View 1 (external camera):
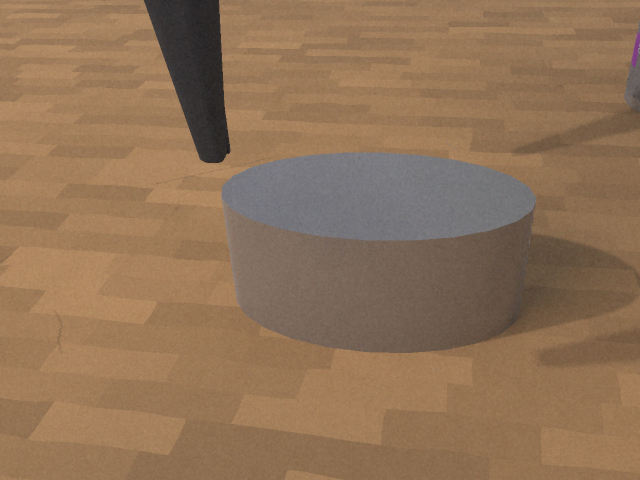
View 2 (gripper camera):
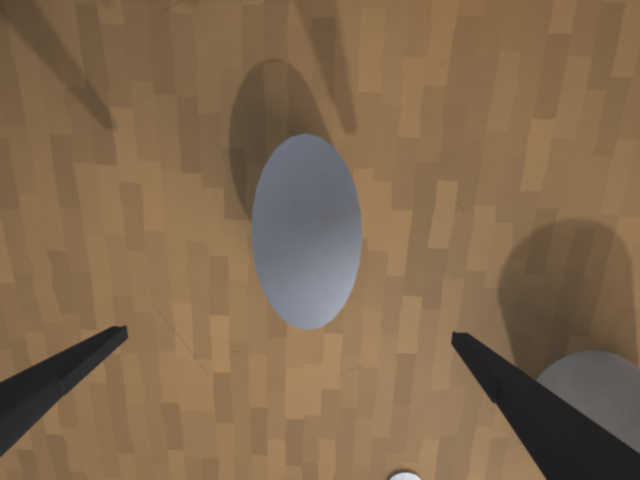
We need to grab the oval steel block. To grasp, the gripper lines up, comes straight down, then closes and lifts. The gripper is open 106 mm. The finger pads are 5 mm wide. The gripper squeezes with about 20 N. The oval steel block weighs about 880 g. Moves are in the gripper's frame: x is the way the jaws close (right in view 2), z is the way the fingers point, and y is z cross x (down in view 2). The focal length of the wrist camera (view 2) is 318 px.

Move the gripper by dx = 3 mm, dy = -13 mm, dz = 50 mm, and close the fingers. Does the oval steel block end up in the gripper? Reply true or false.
true

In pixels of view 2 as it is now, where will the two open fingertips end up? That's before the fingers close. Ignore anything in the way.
(193, 251) and (418, 255)

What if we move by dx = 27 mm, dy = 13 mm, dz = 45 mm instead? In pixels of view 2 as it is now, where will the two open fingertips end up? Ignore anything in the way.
(243, 308) and (468, 312)
